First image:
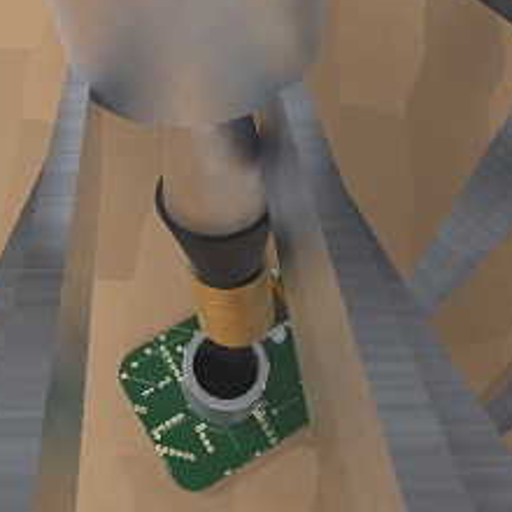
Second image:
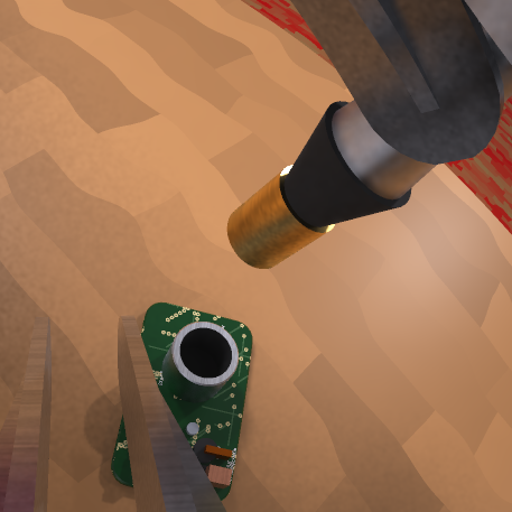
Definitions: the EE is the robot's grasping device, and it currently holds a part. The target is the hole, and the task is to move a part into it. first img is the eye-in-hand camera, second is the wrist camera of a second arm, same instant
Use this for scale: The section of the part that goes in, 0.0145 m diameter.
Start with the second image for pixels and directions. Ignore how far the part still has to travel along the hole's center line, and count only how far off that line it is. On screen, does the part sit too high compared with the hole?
Yes

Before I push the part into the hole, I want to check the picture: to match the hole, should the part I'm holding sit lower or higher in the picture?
lower

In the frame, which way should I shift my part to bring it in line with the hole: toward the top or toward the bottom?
bottom

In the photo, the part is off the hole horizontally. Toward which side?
The left side

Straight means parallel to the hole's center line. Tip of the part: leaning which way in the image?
Left

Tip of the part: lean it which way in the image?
Right

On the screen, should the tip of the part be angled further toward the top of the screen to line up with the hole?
No

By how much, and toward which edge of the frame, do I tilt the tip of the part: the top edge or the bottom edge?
6° toward the bottom edge
